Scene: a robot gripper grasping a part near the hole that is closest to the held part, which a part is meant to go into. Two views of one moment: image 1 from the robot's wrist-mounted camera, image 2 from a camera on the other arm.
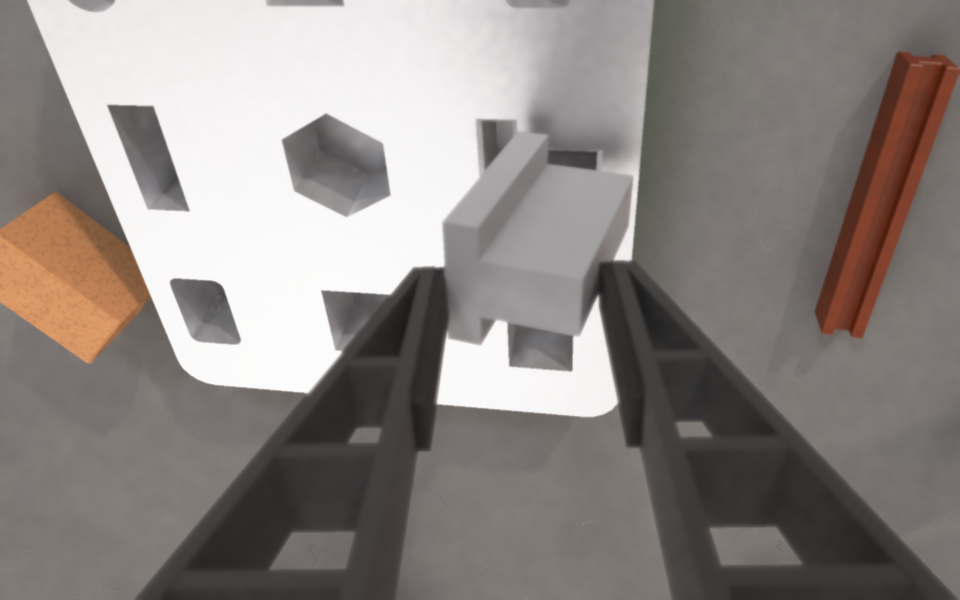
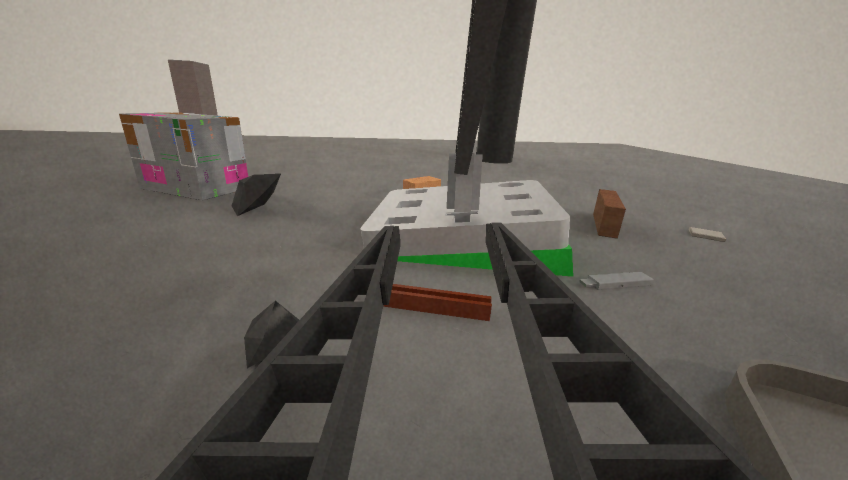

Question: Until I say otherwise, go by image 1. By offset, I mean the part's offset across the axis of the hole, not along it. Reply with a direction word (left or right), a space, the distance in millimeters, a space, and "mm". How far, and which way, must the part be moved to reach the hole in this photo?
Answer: left 7.1 mm
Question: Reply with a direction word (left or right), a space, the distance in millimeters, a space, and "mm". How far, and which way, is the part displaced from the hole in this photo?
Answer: right 7.1 mm
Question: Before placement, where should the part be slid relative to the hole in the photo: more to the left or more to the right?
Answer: It should be slid more to the left.
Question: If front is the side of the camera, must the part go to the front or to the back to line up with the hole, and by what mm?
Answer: To the back, 1.7 mm.
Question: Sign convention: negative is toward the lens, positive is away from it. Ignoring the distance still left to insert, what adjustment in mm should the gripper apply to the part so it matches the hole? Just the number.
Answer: 1.7
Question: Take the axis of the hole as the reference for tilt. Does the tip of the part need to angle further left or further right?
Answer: Further left
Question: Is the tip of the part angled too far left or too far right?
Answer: Too far right
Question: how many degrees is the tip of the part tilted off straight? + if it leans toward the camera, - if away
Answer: -5°
